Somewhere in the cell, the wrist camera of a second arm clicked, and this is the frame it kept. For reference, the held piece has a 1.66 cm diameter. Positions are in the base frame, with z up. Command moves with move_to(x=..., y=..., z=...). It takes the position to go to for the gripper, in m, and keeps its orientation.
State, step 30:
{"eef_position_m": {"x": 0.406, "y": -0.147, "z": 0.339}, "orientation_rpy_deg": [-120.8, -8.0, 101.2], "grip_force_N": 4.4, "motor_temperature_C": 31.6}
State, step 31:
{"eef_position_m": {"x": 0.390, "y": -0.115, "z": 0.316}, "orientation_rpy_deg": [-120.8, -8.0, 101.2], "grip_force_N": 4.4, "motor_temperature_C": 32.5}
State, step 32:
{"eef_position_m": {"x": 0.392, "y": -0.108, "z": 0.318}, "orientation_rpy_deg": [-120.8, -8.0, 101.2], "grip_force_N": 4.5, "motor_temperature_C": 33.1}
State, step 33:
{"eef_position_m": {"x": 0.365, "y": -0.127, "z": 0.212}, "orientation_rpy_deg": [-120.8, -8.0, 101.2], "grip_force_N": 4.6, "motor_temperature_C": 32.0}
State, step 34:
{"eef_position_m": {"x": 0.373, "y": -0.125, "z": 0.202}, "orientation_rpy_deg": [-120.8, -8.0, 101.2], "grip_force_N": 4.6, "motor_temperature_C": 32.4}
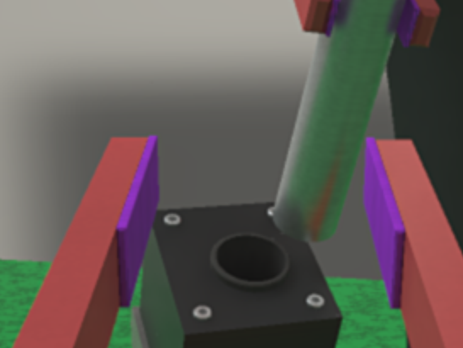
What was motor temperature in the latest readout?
32.4 C
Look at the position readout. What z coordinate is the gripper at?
0.202
